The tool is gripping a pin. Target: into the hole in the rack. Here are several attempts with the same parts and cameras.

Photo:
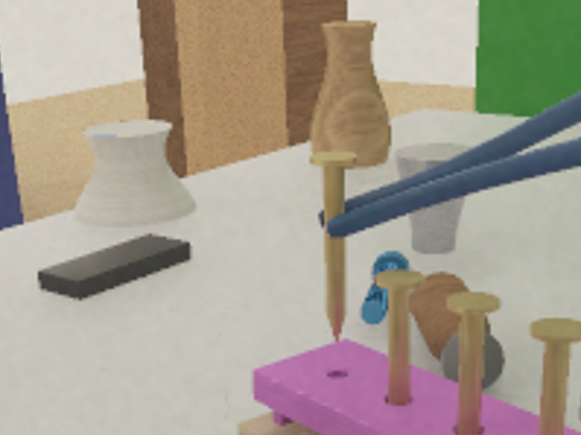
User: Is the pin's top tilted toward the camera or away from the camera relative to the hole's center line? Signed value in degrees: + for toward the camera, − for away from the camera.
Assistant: 0

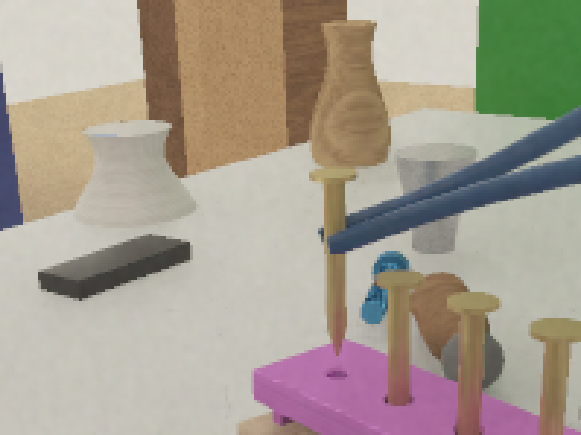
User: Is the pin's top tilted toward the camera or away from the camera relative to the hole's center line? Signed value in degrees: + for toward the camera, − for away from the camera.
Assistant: 0

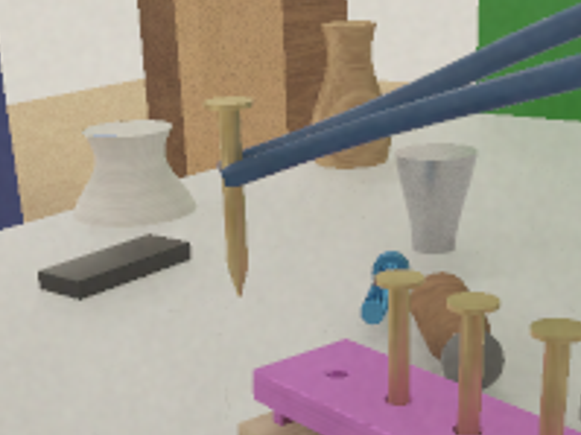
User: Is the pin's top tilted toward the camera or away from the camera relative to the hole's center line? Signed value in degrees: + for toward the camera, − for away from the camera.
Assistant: 0

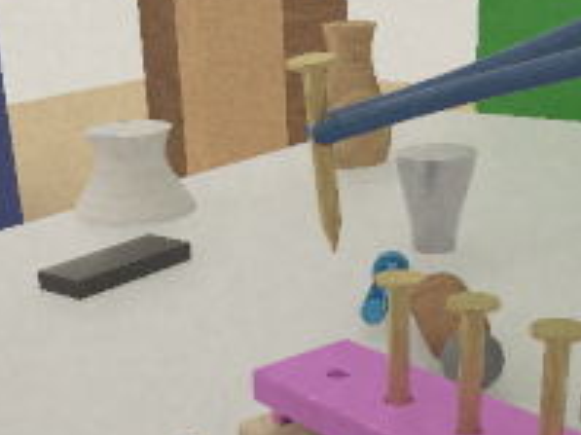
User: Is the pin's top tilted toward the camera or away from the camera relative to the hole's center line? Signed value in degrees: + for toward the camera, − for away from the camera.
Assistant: 5
